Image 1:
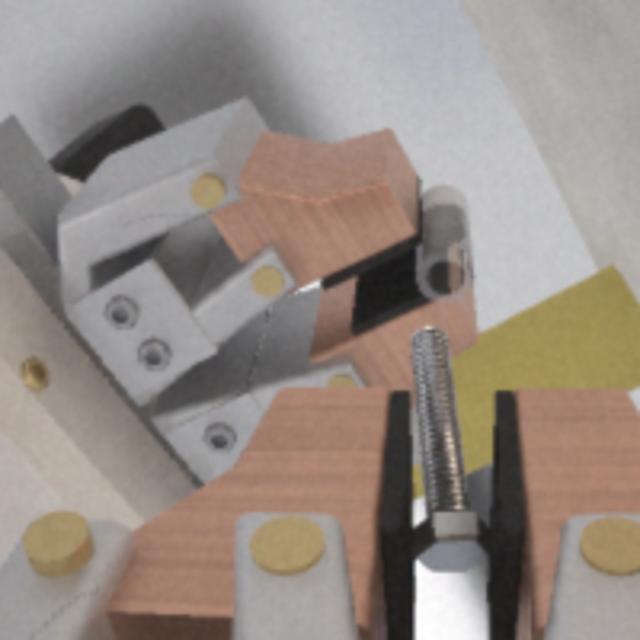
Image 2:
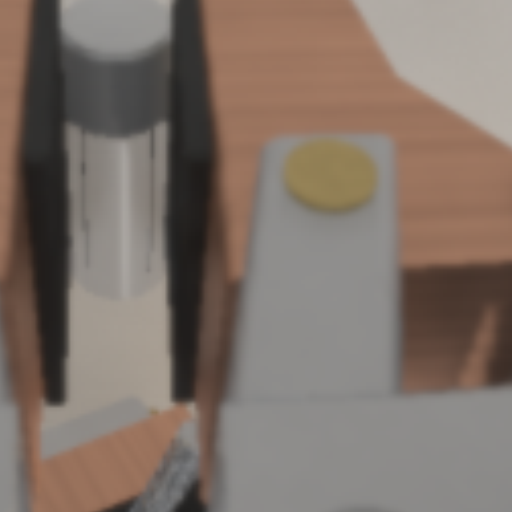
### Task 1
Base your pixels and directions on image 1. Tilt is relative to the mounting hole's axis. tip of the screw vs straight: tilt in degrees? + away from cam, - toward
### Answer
-16°

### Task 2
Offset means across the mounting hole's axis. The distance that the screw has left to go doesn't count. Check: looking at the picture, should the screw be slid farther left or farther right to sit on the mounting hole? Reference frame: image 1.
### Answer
Farther right

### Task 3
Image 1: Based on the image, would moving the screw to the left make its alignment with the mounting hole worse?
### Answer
Yes

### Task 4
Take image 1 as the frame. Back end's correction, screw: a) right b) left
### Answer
b

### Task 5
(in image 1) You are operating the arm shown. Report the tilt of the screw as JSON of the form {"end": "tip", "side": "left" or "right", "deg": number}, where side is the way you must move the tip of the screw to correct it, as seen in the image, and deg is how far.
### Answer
{"end": "tip", "side": "right", "deg": 4}

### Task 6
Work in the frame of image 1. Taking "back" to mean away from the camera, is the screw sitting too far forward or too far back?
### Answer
too far forward

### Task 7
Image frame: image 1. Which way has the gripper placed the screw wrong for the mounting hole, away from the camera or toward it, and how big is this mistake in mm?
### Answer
Toward the camera, 8 mm.

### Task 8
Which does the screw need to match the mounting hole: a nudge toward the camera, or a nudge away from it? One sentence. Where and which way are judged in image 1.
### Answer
It needs a nudge away from the camera.
